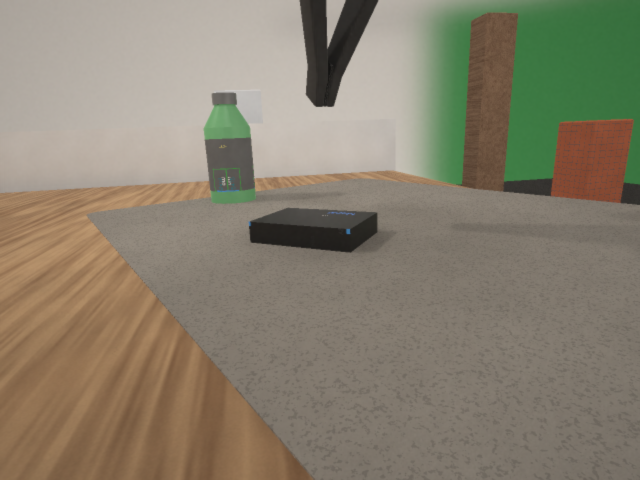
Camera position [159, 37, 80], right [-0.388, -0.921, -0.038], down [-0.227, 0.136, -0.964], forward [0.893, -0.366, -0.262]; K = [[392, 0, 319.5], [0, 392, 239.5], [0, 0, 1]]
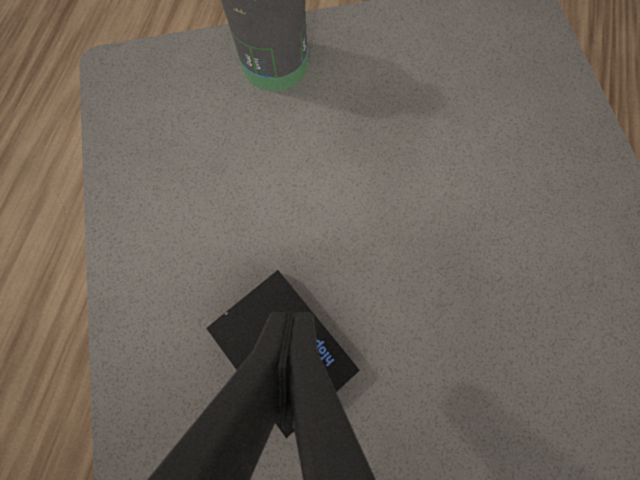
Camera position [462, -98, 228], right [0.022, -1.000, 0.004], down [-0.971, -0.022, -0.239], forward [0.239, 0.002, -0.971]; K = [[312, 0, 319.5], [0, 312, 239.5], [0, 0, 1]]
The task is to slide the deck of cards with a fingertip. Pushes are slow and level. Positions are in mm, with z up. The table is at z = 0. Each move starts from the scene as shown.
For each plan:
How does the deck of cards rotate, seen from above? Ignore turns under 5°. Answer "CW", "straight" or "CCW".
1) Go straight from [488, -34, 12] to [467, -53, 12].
straight
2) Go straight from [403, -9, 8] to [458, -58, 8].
CW
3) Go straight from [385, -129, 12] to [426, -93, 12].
straight
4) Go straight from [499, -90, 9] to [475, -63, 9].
CCW
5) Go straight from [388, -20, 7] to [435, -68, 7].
straight
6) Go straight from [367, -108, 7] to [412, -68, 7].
CW
